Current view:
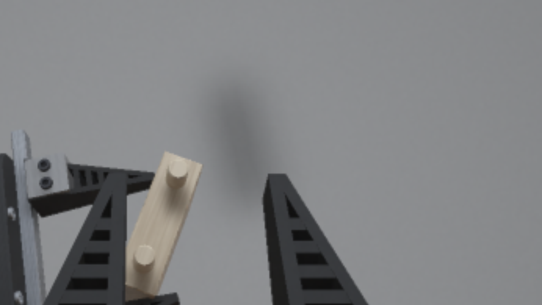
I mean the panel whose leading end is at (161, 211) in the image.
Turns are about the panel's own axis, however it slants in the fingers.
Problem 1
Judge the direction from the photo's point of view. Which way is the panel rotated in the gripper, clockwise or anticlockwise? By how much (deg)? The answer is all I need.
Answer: clockwise, 29°
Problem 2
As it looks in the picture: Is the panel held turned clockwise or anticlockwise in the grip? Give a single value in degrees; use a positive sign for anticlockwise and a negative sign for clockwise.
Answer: -29
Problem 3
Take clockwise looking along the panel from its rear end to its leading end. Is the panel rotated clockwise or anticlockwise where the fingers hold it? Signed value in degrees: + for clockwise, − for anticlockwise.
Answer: -29
